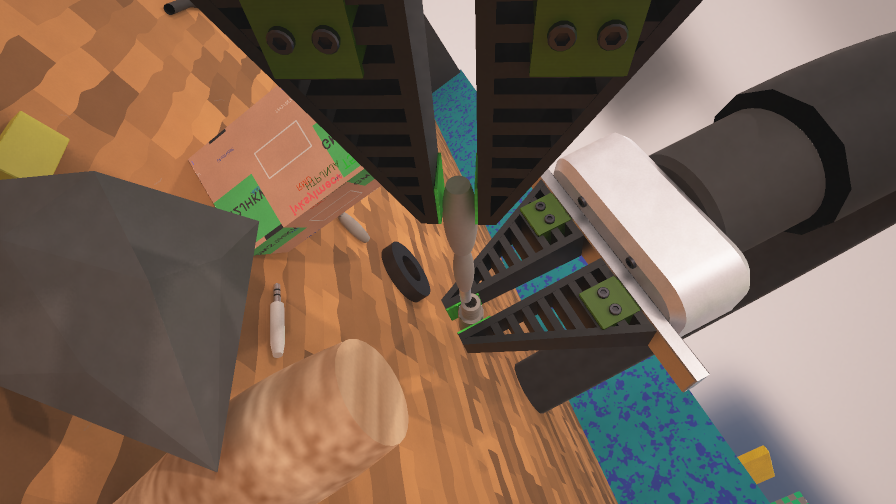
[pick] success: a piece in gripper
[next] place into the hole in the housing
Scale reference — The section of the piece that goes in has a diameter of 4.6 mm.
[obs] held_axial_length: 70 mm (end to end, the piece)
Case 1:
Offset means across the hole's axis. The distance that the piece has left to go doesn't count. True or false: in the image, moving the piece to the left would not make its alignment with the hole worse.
False

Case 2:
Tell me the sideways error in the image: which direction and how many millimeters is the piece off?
Left, 2 mm

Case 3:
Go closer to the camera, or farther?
Closer.

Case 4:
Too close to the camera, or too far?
Too far.
